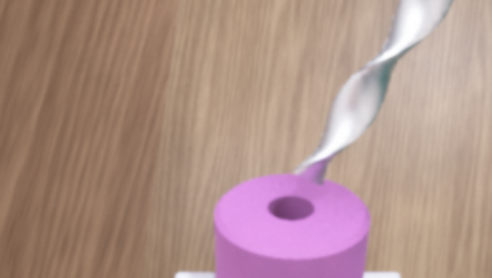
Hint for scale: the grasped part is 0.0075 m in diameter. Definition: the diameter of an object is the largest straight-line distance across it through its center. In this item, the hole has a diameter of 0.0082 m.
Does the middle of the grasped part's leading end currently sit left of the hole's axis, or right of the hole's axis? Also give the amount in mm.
Right, 2.7 mm
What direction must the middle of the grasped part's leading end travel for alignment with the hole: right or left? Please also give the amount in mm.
Left, 2.7 mm
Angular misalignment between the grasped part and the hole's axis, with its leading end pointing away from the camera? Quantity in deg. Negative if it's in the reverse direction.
-15
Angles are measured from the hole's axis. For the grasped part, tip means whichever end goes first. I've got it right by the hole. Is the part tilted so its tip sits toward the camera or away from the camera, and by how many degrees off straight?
Tip toward the camera, 15°
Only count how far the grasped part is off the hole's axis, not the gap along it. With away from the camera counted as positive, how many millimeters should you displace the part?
-1.7 mm
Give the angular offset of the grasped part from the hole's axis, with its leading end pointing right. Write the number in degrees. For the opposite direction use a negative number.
-30
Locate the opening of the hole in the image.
(291, 208)
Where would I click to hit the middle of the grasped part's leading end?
(308, 177)
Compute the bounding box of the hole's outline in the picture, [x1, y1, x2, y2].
[267, 196, 314, 220]
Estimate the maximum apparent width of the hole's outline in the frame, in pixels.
47 px
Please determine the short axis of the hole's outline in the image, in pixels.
25 px
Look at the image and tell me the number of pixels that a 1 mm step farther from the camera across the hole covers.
3.0
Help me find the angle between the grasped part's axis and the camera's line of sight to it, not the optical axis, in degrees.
78 degrees
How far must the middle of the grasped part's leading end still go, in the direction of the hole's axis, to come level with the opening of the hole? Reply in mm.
5.1 mm
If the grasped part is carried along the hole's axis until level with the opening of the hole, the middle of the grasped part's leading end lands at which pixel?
(306, 203)
